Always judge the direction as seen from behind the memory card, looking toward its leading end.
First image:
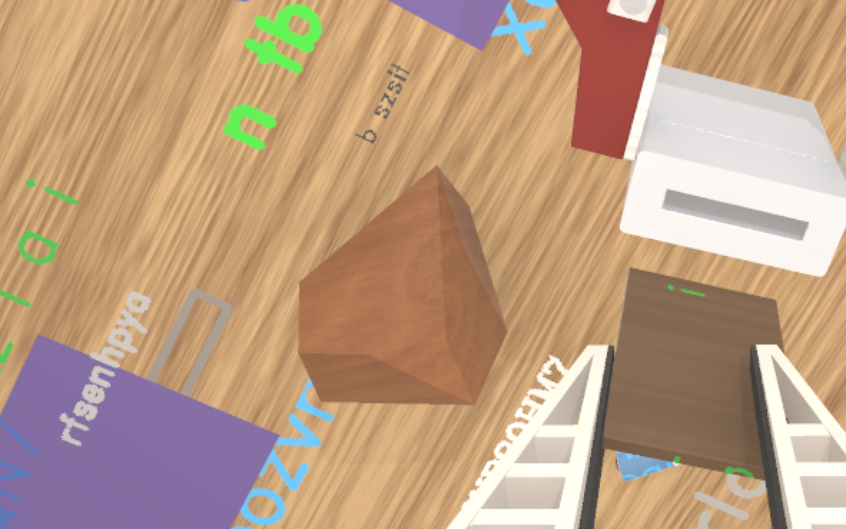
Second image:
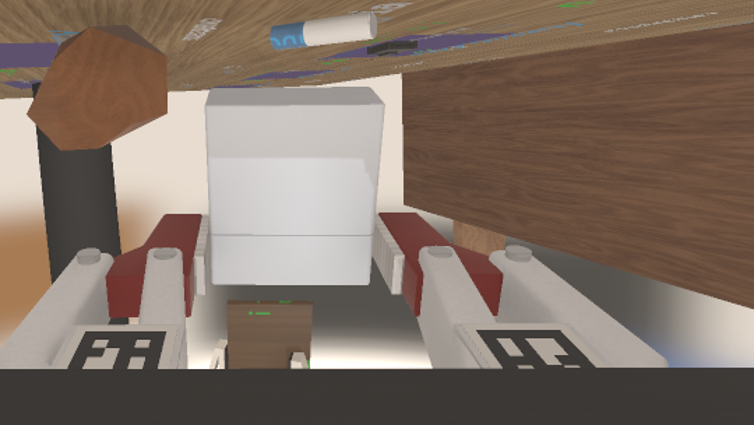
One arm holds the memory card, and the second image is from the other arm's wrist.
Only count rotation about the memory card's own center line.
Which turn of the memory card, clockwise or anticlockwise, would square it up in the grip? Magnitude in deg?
Anticlockwise, 15 degrees
